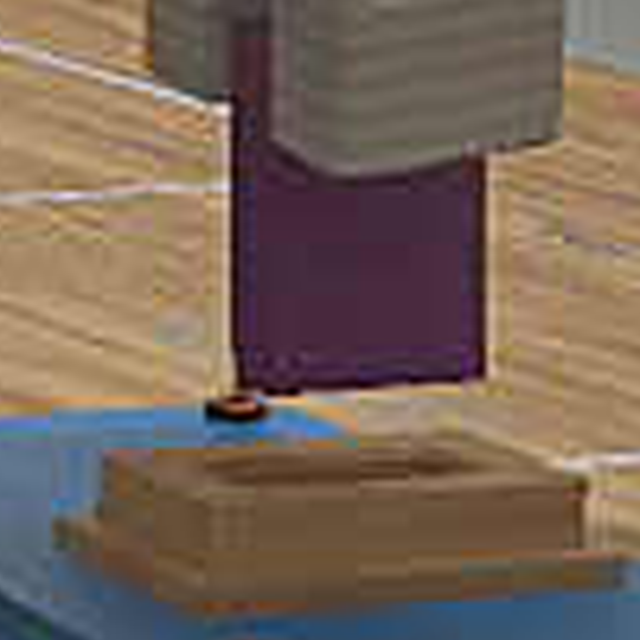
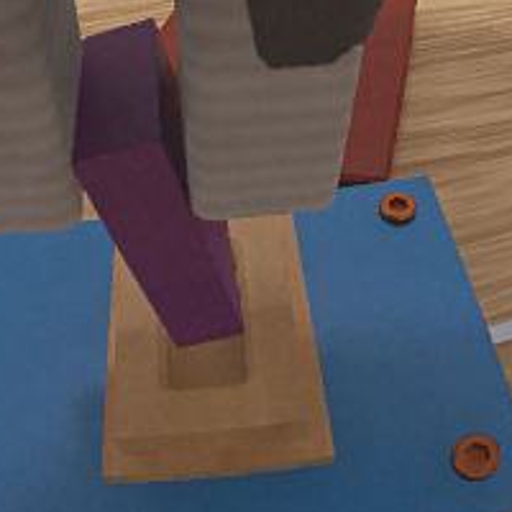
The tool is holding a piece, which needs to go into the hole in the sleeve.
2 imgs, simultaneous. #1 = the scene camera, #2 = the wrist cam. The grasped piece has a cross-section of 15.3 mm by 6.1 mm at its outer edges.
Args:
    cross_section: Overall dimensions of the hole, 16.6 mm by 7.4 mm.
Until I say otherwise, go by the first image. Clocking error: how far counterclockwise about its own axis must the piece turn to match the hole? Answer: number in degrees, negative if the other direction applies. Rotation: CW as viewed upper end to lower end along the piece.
-3

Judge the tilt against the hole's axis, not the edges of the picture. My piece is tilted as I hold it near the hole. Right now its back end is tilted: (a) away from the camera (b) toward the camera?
a

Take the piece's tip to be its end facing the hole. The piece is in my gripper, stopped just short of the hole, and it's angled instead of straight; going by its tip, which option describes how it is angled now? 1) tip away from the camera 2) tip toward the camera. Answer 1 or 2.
2
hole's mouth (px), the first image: (341, 466)
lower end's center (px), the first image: (359, 386)
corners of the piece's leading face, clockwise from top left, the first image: (229, 391), (439, 376), (488, 381), (276, 397)
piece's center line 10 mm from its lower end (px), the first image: (358, 223)
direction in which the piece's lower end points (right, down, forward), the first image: [0.04, 0.95, 0.30]
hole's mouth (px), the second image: (202, 309)
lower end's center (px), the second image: (202, 272)
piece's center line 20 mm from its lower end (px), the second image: (128, 109)
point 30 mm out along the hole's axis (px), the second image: (139, 52)
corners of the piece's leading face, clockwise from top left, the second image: (166, 220), (224, 206), (245, 334), (176, 349)
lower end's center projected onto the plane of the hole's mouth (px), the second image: (210, 304)
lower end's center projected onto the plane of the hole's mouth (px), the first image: (354, 468)
